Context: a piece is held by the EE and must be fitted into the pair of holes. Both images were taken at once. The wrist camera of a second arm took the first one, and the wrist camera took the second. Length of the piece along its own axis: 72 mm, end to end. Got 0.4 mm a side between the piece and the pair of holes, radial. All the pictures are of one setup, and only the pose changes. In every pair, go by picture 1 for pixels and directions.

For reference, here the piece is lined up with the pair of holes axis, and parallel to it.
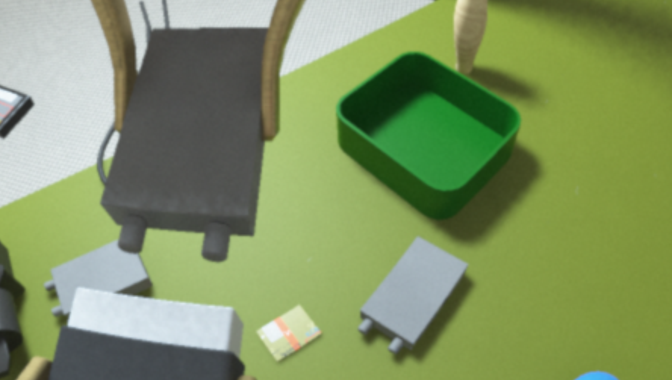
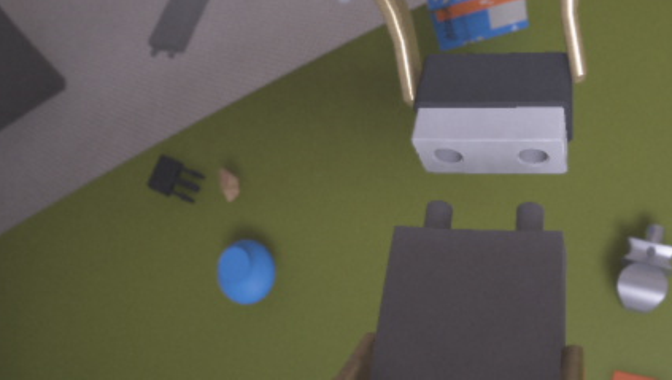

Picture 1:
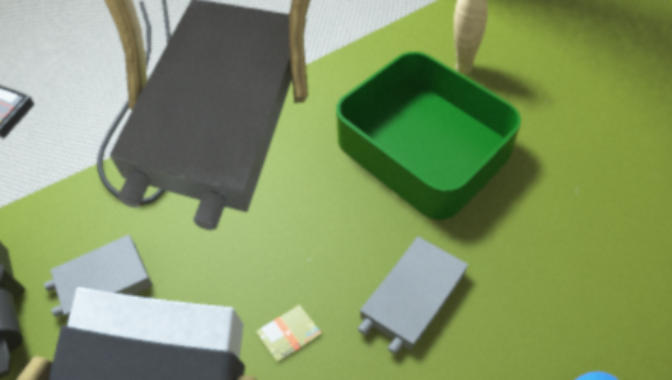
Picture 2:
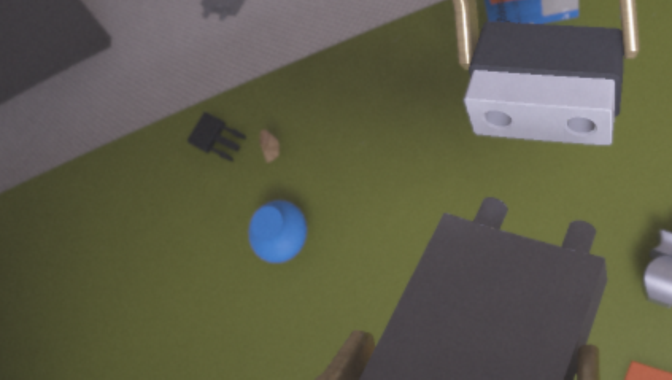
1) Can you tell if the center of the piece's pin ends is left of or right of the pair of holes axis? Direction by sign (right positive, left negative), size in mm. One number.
-3.3
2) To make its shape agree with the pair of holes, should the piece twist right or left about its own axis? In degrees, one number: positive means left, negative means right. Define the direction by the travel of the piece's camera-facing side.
+2.7
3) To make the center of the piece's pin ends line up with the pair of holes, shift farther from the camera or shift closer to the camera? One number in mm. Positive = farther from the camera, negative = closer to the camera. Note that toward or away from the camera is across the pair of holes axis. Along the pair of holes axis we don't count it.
-2.7
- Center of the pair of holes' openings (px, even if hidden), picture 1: [160, 307]
